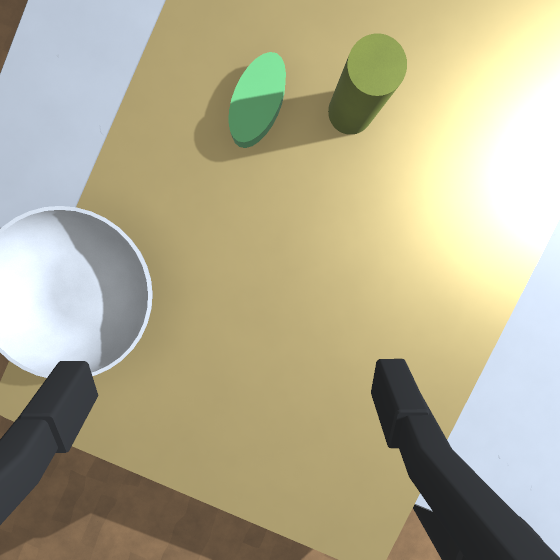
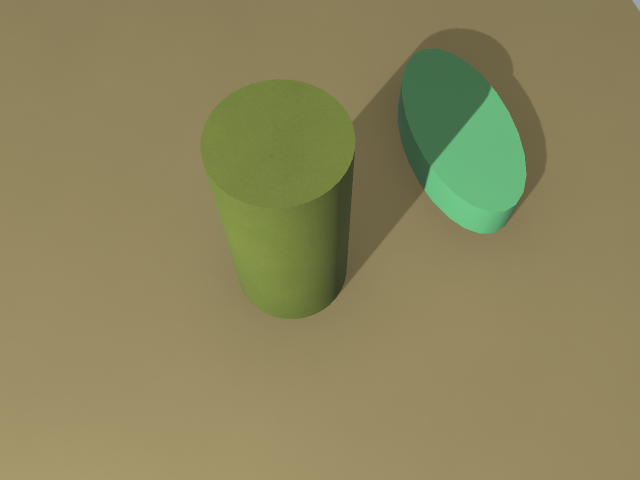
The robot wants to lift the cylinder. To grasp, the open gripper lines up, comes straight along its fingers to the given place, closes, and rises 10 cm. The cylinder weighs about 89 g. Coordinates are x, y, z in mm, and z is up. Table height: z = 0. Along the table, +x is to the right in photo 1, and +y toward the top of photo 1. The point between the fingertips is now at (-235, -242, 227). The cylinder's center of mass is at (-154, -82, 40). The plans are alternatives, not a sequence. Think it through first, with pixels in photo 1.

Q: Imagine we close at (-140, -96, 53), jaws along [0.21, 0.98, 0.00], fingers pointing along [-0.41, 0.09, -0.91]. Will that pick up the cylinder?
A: Open fingertips: (373, 158) and (398, 48)
Their height above the table: 53 mm
Way in: clear.
The fingers overlap it by 18 mm from their tips.
They meet a corner or a slope.
That's too steep for friction to hold.
Answer: No.

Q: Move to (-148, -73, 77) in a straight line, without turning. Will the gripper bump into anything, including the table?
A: Path of the gripper's tip: (235, 377) to (386, 53)
Height above the table: 227 mm to 77 mm
Nothing is in the way.
Answer: No.

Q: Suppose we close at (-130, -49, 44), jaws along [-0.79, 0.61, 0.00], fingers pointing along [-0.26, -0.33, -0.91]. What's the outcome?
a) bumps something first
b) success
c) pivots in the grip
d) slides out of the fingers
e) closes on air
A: Open fingertips: (355, 8) and (437, 78)
Their height above the table: 44 mm
Way in: clear.
Between the pads: nothing. They close 18 mm to the side of it.
Answer: e

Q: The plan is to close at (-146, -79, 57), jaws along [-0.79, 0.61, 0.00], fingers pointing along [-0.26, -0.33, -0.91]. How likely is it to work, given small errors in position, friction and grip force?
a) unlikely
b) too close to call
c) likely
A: Open fingertips: (335, 41) and (420, 113)
Their height above the table: 57 mm
Way in: clear.
The fingers overlap it by 27 mm from their tips.
Width at the pads: 38 mm
Once gripped, the pads press on it about 5° from head-on.
Weight: about 89 g
Center of mass: (362, 91)
The pads can hold that.
Answer: c

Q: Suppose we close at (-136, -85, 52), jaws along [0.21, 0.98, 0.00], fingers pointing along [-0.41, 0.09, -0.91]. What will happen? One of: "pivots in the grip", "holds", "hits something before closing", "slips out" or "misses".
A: Open fingertips: (378, 143) and (402, 33)
Their height above the table: 52 mm
Way in: clear.
The fingers overlap it by 16 mm from their tips.
They meet a corner or a slope.
That's too steep for friction to hold.
Answer: slips out

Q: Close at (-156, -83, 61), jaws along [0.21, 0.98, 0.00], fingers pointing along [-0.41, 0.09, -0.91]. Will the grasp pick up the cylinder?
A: Open fingertips: (354, 136) and (379, 22)
Their height above the table: 61 mm
Way in: clear.
The fingers overlap it by 24 mm from their tips.
Width at the pads: 39 mm
Once gripped, the pads press on it head-on.
Weight: about 89 g
Center of mass: (362, 91)
The pads can hold that.
Answer: Yes
